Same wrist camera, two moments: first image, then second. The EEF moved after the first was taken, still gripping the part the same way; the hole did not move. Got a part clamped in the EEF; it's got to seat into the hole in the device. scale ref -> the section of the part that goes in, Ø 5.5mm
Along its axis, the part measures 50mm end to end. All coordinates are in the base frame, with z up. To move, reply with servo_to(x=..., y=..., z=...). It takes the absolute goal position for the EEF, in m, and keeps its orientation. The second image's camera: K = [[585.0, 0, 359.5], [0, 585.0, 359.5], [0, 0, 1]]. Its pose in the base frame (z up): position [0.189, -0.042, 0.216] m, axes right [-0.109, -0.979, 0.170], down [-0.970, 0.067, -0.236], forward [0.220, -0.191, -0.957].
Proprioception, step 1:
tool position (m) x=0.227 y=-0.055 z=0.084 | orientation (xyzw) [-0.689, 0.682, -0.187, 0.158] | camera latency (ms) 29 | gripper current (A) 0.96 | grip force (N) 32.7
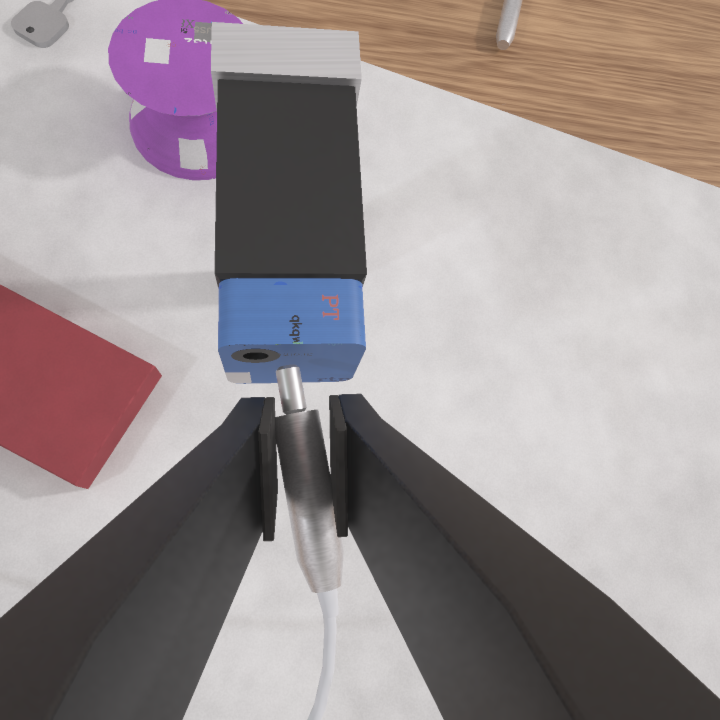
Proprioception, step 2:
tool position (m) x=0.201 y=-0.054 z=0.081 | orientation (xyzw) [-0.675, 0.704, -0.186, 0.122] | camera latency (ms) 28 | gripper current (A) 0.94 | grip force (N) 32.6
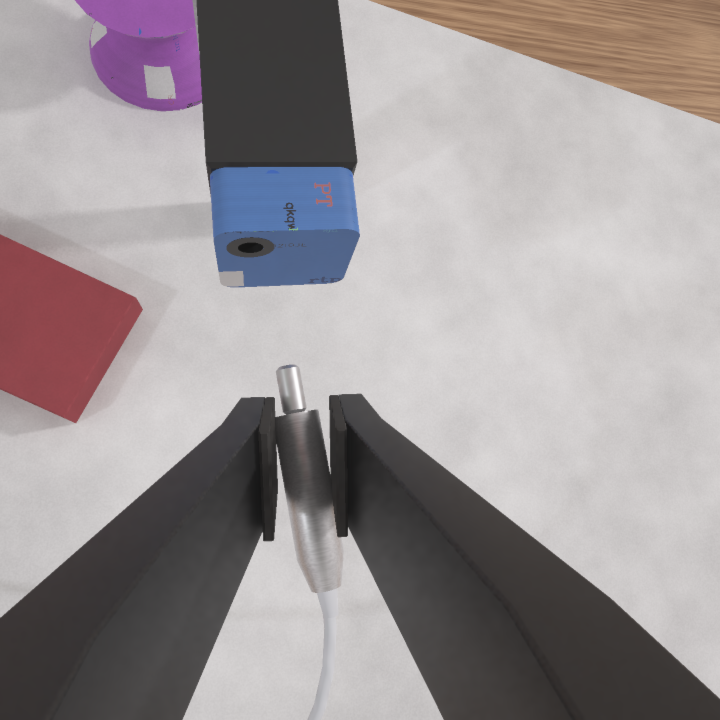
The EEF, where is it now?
x=0.201 y=-0.054 z=0.081
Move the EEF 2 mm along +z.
servo_to(x=0.201, y=-0.054, z=0.083)
